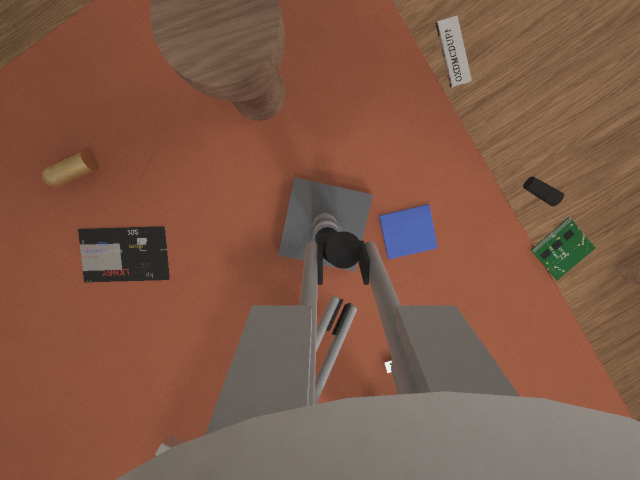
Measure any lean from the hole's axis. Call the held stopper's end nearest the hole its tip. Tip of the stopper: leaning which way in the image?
Left

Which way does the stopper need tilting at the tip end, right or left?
Right

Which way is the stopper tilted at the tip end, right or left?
Left

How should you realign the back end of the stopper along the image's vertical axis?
Tilt it down

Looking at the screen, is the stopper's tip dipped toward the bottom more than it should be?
Yes

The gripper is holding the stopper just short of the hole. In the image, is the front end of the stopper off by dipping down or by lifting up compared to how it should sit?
down

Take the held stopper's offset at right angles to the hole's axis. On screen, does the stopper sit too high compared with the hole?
Yes

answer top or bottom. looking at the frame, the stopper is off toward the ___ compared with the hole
top
